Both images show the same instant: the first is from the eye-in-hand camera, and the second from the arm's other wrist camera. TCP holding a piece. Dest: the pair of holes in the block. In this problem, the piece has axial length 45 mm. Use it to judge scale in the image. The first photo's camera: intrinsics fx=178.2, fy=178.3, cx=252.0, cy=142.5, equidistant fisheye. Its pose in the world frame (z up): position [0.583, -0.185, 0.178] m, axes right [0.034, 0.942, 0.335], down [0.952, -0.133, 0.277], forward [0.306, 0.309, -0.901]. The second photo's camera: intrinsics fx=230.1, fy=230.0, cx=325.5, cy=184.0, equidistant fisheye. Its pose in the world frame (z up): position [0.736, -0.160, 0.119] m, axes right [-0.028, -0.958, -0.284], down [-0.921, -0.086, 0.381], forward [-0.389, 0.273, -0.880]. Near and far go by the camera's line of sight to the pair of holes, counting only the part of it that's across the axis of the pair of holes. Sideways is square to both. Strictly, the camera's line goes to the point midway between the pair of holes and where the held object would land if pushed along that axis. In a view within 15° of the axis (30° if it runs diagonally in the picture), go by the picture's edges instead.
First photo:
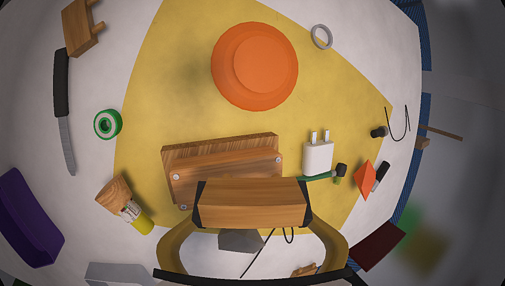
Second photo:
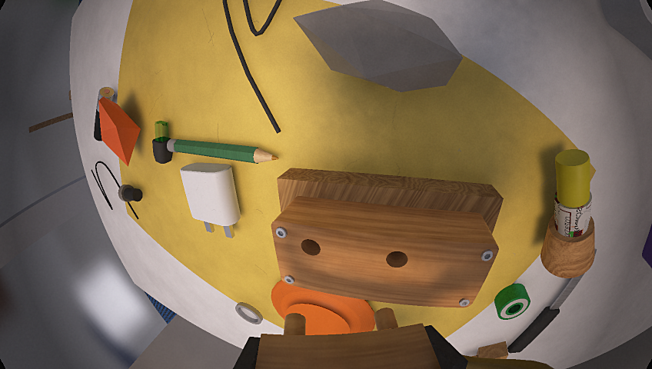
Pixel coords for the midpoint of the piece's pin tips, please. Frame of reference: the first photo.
(251, 178)
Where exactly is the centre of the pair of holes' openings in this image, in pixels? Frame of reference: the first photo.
(245, 189)
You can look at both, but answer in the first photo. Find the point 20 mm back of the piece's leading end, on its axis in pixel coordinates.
(252, 192)
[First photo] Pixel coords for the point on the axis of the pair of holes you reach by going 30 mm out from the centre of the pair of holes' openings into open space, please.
(256, 208)
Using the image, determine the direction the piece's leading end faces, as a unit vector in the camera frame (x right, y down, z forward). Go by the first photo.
[-0.01, -0.33, 0.94]
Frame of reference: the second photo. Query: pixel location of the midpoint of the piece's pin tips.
(340, 316)
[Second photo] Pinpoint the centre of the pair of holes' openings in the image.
(352, 254)
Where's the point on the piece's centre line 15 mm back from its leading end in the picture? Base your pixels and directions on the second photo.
(343, 346)
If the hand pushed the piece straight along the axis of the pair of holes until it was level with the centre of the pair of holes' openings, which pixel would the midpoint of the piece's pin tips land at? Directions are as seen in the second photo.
(349, 286)
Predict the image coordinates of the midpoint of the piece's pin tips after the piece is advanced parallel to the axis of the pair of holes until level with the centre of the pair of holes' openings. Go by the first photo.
(244, 168)
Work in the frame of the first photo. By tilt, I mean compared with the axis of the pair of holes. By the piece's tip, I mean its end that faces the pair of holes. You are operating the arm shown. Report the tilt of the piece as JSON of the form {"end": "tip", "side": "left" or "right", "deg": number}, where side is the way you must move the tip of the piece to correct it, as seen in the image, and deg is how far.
{"end": "tip", "side": "left", "deg": 18}
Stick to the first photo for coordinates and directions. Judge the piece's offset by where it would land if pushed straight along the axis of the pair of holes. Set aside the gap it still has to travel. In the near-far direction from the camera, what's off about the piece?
It's too near the camera.
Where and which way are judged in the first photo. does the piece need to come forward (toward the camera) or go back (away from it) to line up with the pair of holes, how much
back, 18.8 mm
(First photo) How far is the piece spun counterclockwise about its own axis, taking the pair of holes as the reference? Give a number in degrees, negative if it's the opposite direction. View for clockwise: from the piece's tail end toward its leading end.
-1
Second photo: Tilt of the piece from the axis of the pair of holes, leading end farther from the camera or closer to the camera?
farther
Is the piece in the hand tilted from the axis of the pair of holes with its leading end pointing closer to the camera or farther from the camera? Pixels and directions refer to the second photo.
farther
